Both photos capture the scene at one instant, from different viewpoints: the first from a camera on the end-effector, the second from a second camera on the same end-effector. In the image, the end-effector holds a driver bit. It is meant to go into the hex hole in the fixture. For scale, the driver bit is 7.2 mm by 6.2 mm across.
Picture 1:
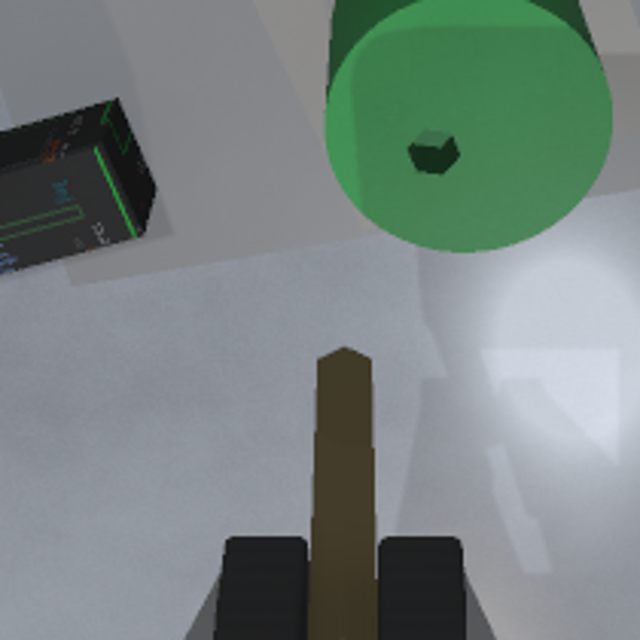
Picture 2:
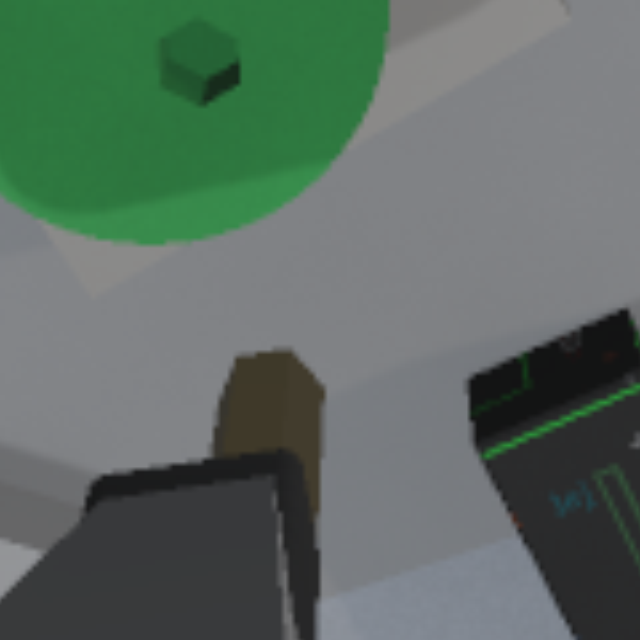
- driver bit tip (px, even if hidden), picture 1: (344, 369)
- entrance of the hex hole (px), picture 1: (433, 152)
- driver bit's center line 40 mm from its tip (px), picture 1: (343, 631)
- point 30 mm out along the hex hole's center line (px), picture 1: (443, 264)
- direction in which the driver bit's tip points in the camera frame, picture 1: [-0.02, -0.49, 0.87]
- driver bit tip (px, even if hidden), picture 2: (271, 392)
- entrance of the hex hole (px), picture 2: (198, 62)
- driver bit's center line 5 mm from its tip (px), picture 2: (268, 422)
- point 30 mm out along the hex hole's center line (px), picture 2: (170, 175)
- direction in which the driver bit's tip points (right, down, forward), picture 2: [0.01, -0.31, 0.95]
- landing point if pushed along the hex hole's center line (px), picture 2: (291, 186)
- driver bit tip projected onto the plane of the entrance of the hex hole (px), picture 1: (349, 188)
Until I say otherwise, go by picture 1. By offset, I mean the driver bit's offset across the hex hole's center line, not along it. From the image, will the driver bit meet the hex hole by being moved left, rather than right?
No
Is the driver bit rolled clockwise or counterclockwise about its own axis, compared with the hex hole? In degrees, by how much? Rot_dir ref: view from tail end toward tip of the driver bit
clockwise, 22°
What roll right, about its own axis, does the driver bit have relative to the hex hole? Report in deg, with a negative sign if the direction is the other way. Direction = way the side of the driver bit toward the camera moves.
22
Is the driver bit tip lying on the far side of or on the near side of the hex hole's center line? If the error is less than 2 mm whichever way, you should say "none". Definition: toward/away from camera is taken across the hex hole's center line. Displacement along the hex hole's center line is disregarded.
far side
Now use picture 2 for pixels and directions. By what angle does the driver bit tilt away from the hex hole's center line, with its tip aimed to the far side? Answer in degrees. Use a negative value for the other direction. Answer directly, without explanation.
1
